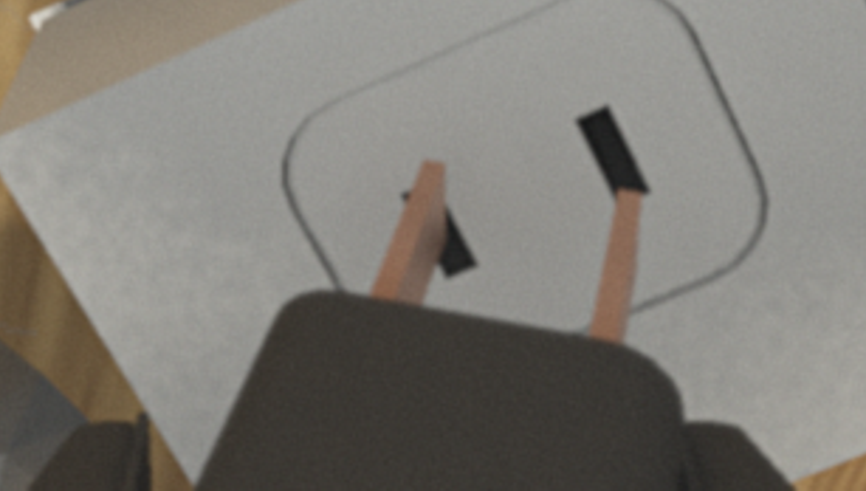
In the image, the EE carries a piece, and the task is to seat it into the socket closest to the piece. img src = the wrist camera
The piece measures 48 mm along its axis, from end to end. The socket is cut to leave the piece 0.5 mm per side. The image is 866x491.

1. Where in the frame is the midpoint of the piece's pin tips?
(530, 212)

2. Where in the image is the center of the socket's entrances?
(525, 193)

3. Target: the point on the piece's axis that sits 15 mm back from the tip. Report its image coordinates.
(484, 376)

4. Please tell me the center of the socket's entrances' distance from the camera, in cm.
10.6 cm

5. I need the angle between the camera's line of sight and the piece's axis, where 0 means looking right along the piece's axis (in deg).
39

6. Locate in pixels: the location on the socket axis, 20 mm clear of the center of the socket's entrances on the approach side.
(566, 384)

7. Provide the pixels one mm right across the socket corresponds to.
15.0

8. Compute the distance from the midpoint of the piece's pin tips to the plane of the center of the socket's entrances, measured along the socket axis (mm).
2.4

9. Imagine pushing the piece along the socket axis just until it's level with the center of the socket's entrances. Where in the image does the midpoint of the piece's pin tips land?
(526, 193)

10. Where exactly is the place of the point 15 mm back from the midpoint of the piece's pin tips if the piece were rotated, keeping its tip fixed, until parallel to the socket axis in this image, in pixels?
(560, 354)

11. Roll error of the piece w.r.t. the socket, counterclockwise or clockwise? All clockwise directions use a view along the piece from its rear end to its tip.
clockwise

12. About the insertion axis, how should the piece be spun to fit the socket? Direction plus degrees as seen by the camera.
CCW 26°

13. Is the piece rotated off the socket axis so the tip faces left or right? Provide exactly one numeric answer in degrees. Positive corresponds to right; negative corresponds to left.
17

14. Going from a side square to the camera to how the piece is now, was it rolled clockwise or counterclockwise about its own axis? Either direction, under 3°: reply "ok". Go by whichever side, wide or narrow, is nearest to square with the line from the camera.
counterclockwise

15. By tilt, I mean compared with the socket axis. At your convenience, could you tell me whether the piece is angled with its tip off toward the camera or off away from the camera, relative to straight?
Toward

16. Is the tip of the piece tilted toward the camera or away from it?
toward

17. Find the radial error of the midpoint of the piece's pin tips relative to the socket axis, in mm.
0.0
